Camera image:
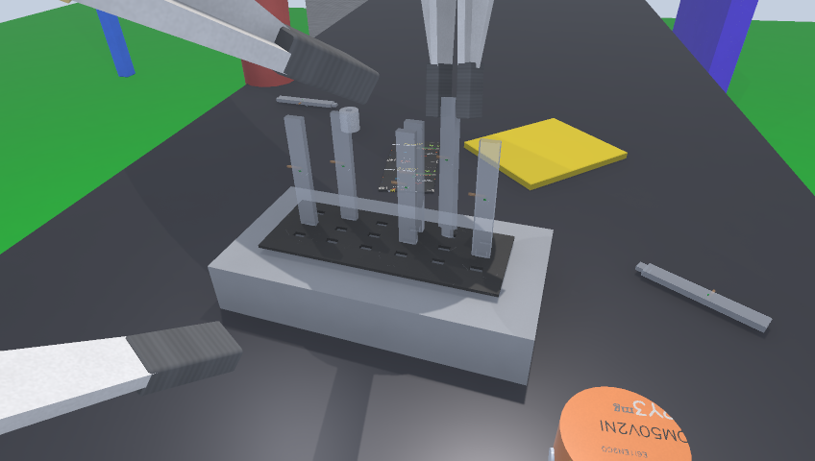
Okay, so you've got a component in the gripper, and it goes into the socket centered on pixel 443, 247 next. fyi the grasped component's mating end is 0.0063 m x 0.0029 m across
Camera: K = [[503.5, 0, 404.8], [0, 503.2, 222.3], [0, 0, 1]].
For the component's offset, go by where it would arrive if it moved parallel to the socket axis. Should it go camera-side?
No.

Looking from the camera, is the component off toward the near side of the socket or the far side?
Near side

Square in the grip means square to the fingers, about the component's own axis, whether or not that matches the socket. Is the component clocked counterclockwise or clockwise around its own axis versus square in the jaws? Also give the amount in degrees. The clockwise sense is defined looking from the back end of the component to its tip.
Can't tell exactly from this view: somewhere between 40° clockwise and 3° clockwise. A closer look or another angle would help.

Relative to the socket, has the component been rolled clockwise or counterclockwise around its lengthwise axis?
clockwise

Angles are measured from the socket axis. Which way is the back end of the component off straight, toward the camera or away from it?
Away from the camera, by 19°.

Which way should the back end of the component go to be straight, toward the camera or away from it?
Toward the camera, by 19°.
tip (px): (447, 236)
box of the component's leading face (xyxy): [441, 234, 453, 237]
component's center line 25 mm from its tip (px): (448, 192)
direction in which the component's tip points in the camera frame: [0.00, 0.97, 0.26]
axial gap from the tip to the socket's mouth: 12.4 mm
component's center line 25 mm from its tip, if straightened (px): (448, 198)
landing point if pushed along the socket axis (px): (446, 253)
